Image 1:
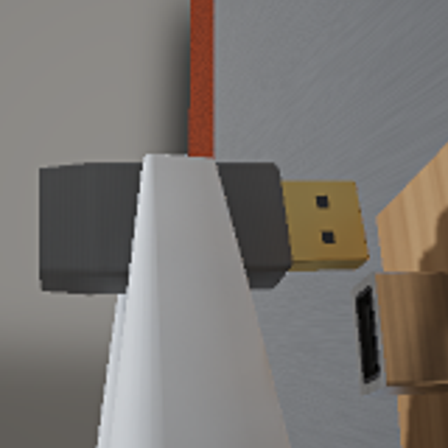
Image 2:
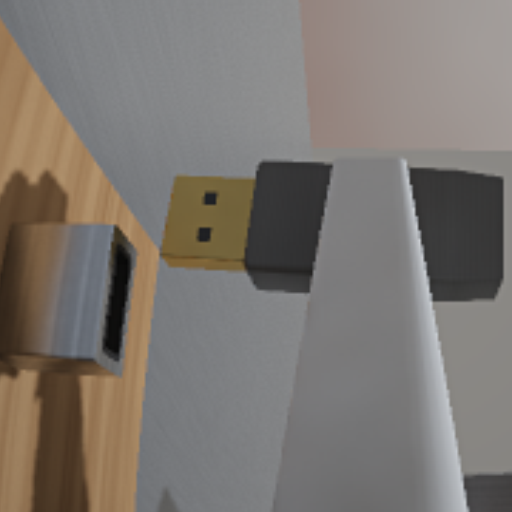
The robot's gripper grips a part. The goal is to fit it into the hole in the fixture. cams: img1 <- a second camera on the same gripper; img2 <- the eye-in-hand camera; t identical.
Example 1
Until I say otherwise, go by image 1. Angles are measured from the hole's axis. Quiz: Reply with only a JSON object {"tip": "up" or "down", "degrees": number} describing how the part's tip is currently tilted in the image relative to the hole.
{"tip": "up", "degrees": 3.2}

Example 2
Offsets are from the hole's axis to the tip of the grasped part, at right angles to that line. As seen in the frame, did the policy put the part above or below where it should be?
Above

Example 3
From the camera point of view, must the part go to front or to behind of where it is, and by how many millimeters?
To behind, 2.5 mm
